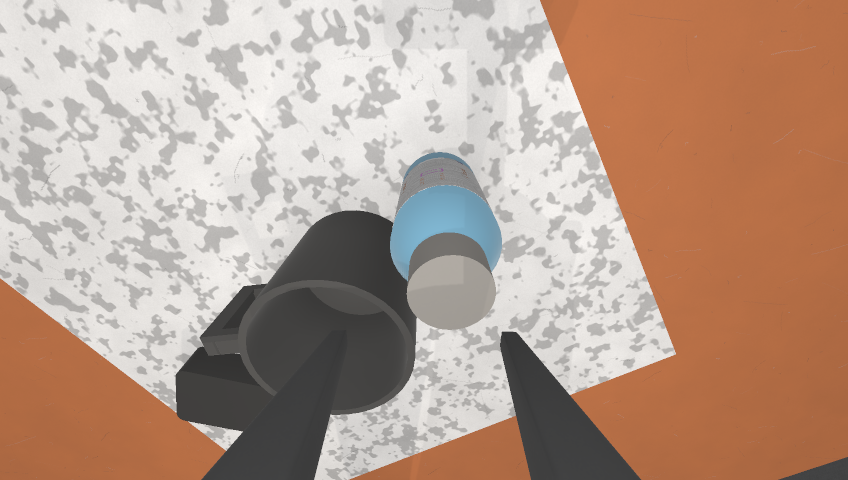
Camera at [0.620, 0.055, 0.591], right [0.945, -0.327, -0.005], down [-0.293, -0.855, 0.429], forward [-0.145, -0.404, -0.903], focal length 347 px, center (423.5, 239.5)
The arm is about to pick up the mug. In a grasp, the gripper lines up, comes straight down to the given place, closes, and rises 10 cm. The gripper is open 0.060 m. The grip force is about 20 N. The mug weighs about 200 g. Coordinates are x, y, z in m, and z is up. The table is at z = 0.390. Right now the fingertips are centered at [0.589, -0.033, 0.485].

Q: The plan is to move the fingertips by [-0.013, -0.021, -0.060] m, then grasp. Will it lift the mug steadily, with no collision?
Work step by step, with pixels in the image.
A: Open fingertips: [363, 298] and [467, 299]
Their height above the table: 0.035 m
Way in: clear.
The fingers overlap it by 0.046 m from their tips.
Width at the pads: 0.004 m
Once gripped, the pads press on it about 10° from head-on.
Weight: about 200 g
Center of mass: [338, 296], 0.044 m horizontally from the middle of where it's gripped
The pads can hold that.
Answer: Yes.

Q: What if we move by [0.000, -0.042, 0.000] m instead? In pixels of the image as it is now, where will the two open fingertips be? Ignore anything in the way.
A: [387, 408] and [523, 409]

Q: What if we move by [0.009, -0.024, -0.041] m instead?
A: [397, 313] and [512, 314]

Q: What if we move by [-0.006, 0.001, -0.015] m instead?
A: [339, 314] and [478, 316]

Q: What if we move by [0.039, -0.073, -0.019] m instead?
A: [485, 399] and [603, 400]

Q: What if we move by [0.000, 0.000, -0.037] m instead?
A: [362, 285] and [486, 286]

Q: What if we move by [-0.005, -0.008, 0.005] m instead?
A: [341, 363] and [495, 364]

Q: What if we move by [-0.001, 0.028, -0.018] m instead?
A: [324, 256] and [473, 257]

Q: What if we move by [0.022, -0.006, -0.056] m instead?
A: [410, 263] and [523, 264]
